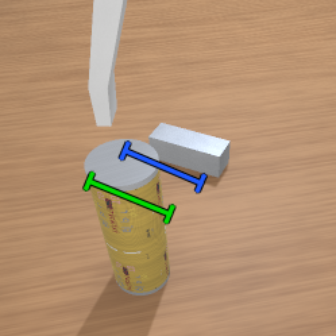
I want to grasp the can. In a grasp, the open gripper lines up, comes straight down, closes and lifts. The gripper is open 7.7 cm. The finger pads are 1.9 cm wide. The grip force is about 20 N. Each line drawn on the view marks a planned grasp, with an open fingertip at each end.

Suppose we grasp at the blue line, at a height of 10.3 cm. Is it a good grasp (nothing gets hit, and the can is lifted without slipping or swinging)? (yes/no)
no
